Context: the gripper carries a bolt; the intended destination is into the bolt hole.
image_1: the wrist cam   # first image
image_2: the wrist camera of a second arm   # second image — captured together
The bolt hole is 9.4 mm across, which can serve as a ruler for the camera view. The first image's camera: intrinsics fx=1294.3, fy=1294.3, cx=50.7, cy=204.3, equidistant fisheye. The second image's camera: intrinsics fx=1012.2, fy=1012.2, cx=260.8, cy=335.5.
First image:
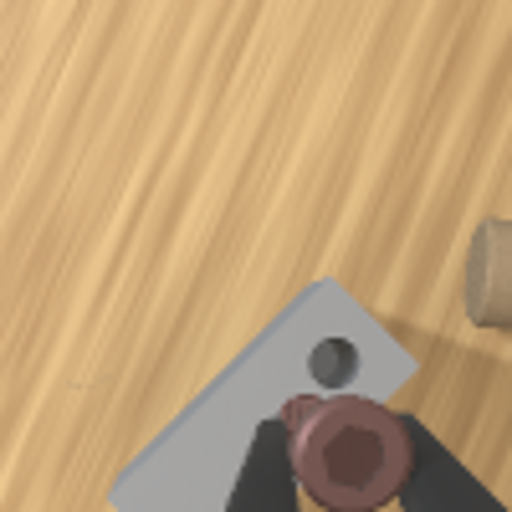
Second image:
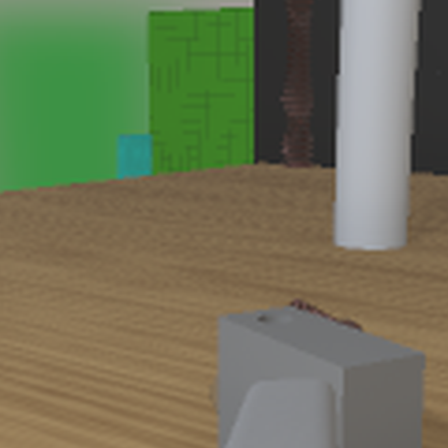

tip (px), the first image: (304, 419)
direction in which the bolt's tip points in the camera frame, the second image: [0.00, 0.97, 0.25]
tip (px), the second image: (297, 166)
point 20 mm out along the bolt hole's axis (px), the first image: (348, 366)
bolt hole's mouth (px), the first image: (334, 363)
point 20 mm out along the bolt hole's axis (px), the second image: (276, 242)
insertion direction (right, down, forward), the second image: [0.00, 0.97, 0.25]
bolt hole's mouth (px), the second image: (276, 318)
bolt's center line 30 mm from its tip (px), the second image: (298, 35)
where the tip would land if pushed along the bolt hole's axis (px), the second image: (295, 328)

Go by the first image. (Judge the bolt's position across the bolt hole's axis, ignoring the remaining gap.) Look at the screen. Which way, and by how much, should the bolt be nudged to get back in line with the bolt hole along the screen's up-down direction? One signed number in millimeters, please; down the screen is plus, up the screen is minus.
-7.1 mm

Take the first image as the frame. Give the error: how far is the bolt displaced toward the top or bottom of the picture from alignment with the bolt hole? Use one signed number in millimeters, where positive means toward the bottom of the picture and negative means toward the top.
+7.1 mm
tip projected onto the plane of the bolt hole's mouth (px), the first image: (284, 404)
